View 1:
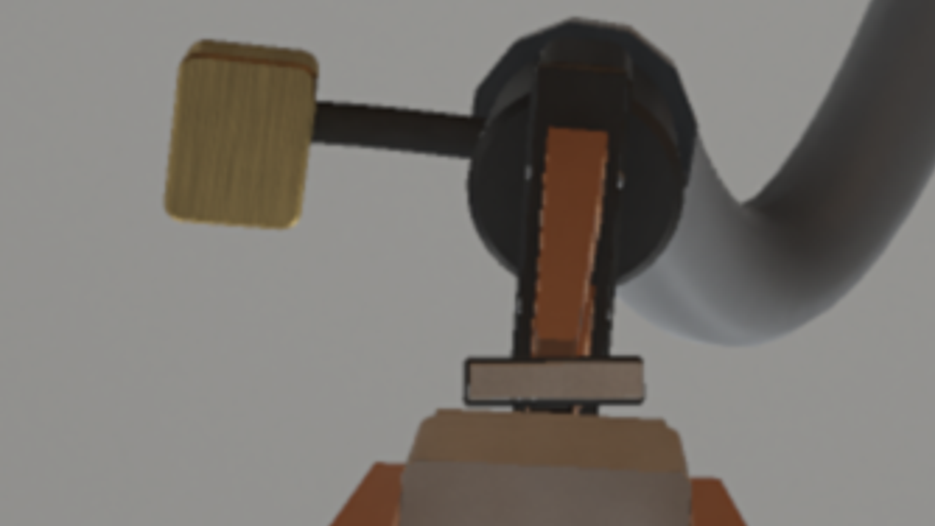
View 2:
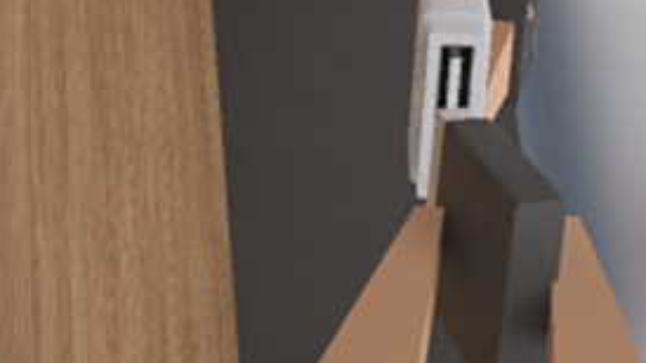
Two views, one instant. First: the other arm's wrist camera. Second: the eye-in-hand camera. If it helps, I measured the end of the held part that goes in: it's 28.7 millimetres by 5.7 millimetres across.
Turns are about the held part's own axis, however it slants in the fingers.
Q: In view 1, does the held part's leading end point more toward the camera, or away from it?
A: Toward

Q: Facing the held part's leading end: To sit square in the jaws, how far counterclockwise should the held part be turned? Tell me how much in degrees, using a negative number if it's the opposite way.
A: -3

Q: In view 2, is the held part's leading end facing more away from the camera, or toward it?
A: Away

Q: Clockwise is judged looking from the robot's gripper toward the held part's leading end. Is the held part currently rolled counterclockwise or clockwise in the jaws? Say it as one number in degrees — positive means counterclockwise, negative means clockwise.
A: -3

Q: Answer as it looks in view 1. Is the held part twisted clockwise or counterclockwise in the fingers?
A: Counterclockwise
